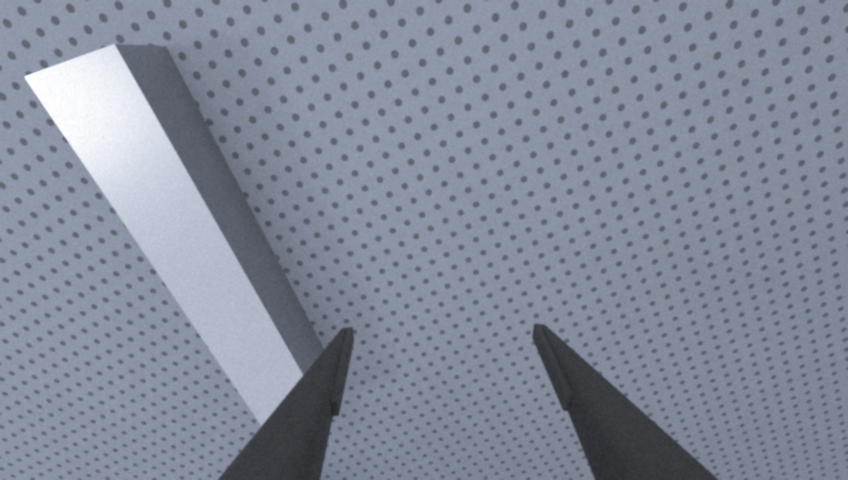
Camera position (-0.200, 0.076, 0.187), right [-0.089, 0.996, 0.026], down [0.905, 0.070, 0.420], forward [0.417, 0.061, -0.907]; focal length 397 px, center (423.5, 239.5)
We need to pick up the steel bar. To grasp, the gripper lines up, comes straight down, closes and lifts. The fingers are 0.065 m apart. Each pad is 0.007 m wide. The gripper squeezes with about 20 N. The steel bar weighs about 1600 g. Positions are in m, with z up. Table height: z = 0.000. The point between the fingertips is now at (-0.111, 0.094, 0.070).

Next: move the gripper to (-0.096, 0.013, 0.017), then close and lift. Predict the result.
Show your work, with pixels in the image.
Open fingertips: (200, 278) and (334, 276)
Their height above the table: 0.017 m
Way in: a finger hits the steel bar at (178, 290).
Answer: A finger hits the steel bar on the way in.

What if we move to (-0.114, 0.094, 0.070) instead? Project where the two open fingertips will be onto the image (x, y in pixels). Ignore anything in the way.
(353, 326) and (534, 323)

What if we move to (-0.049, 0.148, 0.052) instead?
(470, 421) and (606, 417)

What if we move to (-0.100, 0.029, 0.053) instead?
(195, 318) and (357, 315)

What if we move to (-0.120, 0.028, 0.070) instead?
(159, 300) and (350, 297)

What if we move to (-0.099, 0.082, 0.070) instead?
(320, 358) and (494, 355)

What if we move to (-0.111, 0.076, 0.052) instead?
(314, 301) and (476, 299)
